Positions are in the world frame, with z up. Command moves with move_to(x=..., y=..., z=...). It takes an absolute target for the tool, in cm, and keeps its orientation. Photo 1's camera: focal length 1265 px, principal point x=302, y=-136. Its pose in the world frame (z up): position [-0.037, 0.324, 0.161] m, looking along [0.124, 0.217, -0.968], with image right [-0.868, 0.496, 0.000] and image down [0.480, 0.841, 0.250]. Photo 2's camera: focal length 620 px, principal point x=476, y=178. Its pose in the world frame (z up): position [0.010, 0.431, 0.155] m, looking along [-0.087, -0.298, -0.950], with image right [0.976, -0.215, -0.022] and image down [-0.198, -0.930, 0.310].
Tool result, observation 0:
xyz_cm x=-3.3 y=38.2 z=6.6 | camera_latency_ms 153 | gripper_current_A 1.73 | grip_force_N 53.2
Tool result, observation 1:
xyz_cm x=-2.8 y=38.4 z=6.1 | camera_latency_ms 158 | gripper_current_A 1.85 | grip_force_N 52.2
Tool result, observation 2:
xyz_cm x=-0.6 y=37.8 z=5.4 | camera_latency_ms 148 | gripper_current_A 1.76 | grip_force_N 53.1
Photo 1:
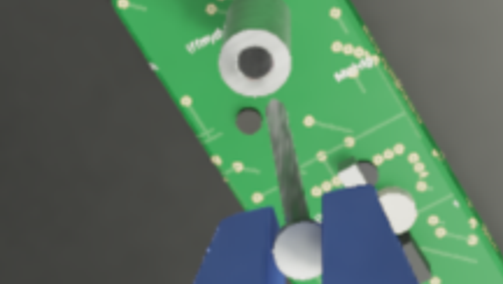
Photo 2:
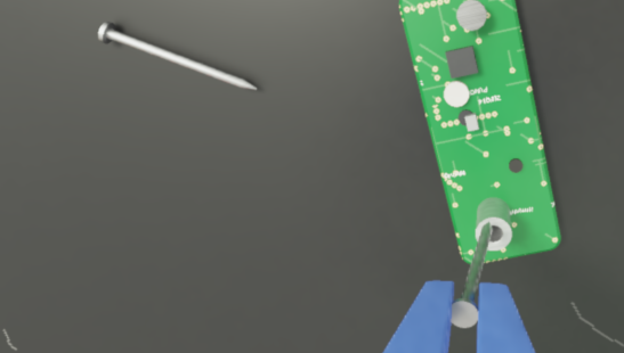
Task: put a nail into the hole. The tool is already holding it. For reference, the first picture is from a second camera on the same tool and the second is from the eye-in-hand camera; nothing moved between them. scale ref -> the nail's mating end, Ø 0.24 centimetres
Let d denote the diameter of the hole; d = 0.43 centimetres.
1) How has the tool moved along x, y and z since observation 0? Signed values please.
x=2.7 y=-0.4 z=-1.2
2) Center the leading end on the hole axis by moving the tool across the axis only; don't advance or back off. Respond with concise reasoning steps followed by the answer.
Now at x=-0.6 y=37.8 z=5.4
Move by x=0.0 y=-0.4 z=0.0
x: -0.6 + 0.0 = -0.6
y: 37.8 - 0.4 = 37.4
z: 5.4 + 0.0 = 5.4
So: move_to(x=-0.6, y=37.4, z=5.4)
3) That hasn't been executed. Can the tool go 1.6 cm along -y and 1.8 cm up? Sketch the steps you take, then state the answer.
Now at x=-0.6 y=37.8 z=5.4
Move by x=0.0 y=-1.6 z=1.8
x: -0.6 + 0.0 = -0.6
y: 37.8 - 1.6 = 36.2
z: 5.4 + 1.8 = 7.2
So: move_to(x=-0.6, y=36.2, z=7.2)
